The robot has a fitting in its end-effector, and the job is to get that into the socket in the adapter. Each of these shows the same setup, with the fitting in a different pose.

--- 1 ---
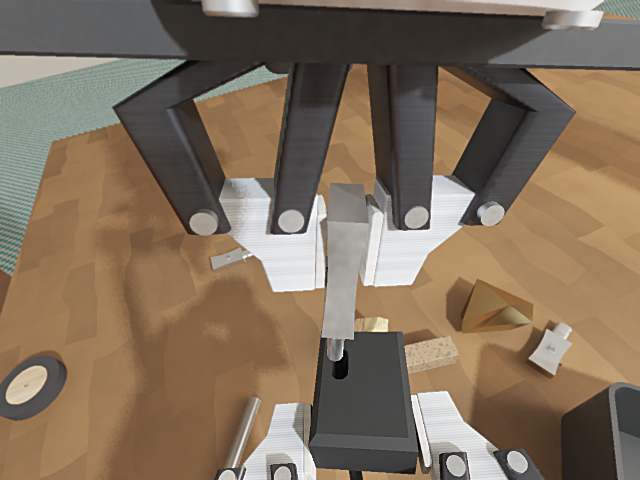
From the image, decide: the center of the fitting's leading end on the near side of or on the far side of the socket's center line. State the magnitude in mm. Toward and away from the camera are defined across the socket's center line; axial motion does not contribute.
4 mm to the near side
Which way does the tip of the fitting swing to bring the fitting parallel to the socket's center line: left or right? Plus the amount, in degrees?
9 degrees right
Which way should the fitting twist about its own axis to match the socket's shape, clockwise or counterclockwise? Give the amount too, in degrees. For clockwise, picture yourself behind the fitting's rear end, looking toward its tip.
2 degrees clockwise
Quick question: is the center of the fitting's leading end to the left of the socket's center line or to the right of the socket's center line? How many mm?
1 mm left
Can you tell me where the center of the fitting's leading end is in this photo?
[334, 346]

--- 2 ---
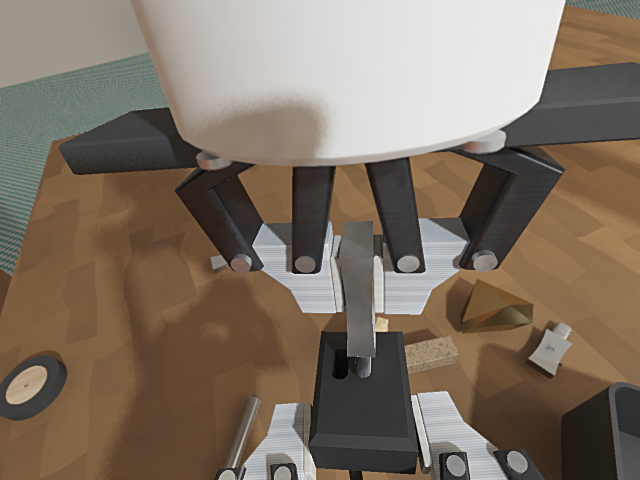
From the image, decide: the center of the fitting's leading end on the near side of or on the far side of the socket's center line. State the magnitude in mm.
1 mm to the near side
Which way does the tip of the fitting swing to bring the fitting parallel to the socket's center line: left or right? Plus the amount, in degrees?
1 degree right
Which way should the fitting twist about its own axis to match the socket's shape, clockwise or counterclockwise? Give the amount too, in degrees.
1 degree counterclockwise
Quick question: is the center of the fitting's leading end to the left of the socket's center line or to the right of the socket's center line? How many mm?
7 mm right
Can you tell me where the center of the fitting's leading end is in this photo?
[363, 364]

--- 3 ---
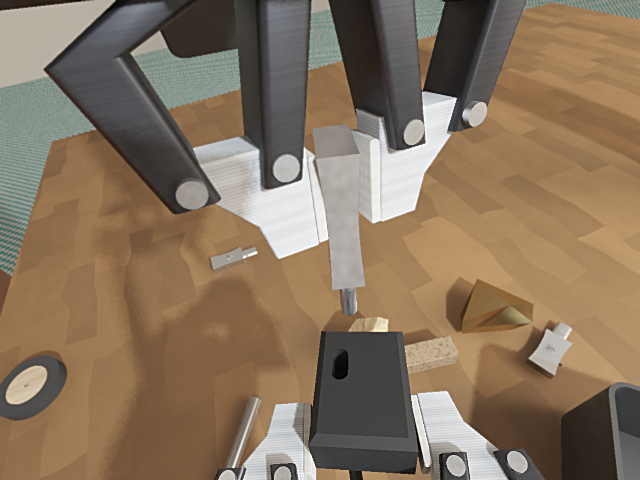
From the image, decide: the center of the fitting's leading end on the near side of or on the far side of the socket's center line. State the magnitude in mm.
2 mm to the far side
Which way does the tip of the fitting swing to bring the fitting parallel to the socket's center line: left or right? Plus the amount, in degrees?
0 degrees
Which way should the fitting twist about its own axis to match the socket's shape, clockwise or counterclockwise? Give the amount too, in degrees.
8 degrees clockwise
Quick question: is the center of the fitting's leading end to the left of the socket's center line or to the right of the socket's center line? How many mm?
4 mm right
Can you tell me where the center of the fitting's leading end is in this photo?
[348, 302]

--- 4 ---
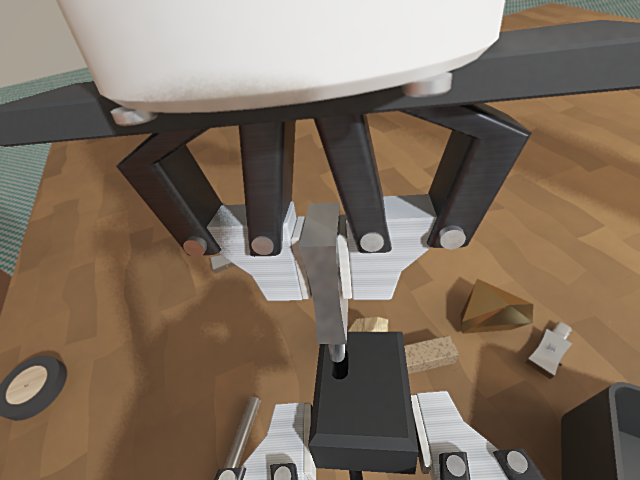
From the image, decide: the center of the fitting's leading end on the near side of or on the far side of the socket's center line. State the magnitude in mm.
0 mm
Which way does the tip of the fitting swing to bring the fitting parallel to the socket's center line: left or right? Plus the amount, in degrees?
0 degrees
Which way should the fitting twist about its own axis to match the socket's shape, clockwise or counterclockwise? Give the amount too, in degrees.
0 degrees
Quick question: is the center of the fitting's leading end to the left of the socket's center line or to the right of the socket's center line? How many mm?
0 mm
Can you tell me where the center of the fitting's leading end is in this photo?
[338, 348]

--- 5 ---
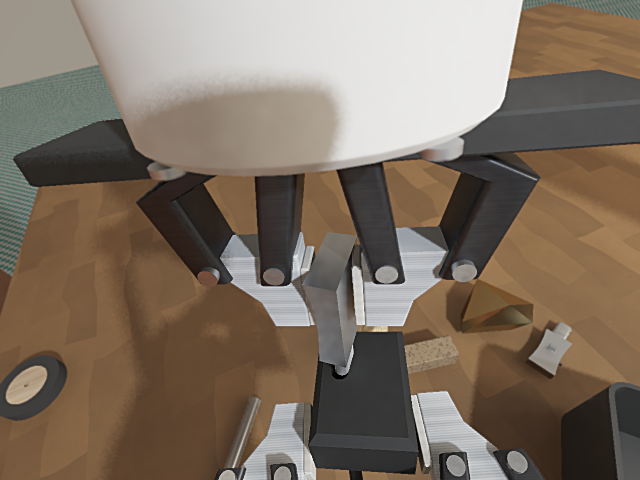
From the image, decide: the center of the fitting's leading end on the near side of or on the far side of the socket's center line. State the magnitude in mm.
0 mm
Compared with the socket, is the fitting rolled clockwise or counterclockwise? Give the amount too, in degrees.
14 degrees clockwise
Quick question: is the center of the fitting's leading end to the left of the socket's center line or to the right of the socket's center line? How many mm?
2 mm right
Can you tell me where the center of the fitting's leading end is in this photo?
[344, 361]

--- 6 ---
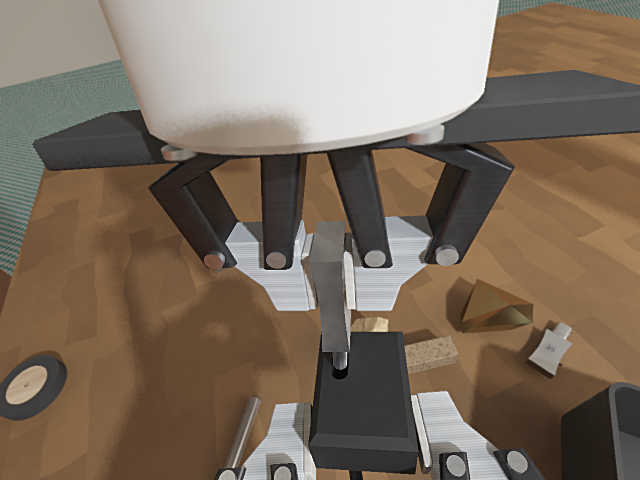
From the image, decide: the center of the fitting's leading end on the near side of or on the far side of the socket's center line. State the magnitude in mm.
2 mm to the far side
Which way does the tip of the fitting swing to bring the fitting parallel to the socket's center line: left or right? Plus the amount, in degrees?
1 degree right
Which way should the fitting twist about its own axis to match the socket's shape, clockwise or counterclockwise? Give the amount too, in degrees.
0 degrees
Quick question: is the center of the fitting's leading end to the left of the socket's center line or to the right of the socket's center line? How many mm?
1 mm right
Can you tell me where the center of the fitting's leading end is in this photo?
[340, 356]

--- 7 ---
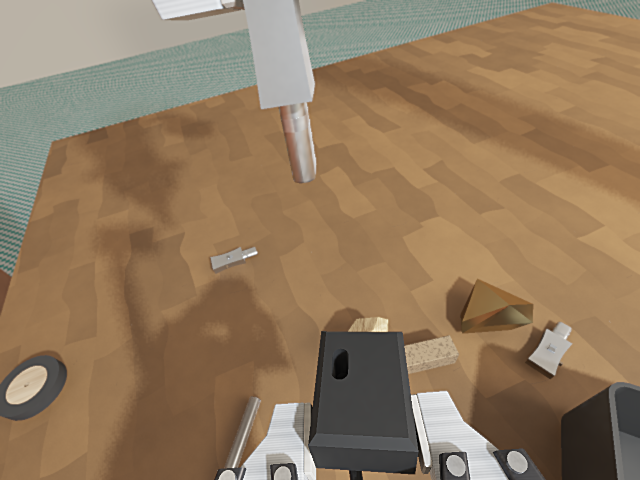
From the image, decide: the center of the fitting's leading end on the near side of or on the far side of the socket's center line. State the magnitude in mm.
3 mm to the near side
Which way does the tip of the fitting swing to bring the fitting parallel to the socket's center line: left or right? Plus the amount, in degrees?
2 degrees left
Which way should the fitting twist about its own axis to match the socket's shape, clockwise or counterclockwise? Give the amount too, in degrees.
5 degrees clockwise
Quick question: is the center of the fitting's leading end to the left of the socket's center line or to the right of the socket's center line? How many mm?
2 mm left
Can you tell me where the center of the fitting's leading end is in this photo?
[305, 173]

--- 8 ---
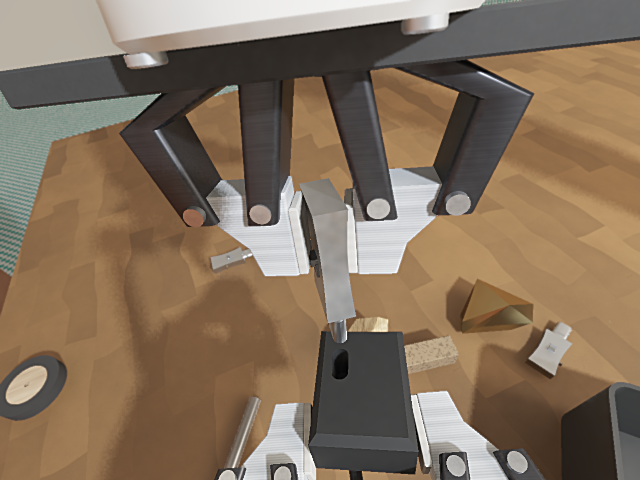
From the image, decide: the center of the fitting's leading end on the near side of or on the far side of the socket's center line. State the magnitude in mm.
3 mm to the far side
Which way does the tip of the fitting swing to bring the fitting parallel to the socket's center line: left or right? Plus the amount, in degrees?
0 degrees
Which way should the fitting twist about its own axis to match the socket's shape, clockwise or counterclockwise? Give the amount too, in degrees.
18 degrees clockwise
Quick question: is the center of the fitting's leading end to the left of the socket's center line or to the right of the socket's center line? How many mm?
1 mm right
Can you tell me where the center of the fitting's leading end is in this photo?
[337, 330]
